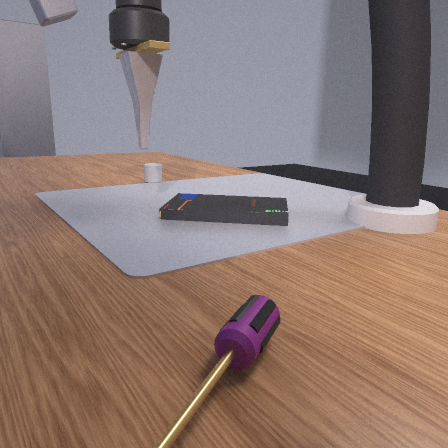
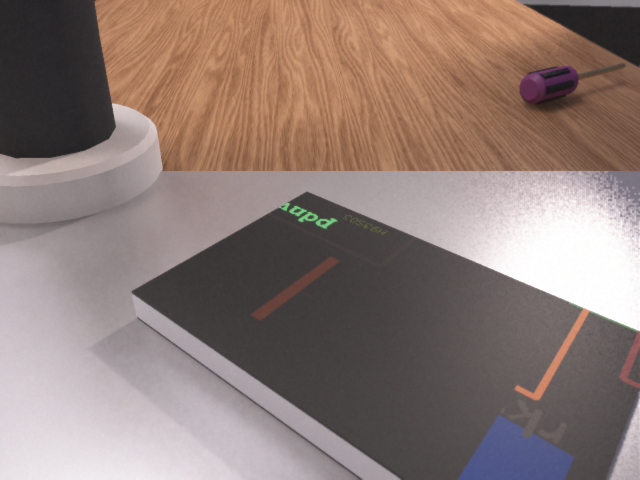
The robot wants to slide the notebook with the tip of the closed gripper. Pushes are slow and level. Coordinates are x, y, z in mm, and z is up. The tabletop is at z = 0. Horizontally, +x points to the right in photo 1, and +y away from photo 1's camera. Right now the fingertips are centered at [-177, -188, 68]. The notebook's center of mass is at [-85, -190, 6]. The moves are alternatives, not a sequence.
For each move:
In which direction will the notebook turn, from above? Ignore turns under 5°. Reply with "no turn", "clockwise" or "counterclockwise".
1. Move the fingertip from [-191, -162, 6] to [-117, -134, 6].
clockwise
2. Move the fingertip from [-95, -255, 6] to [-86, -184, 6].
no turn
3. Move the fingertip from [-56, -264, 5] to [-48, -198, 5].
counterclockwise
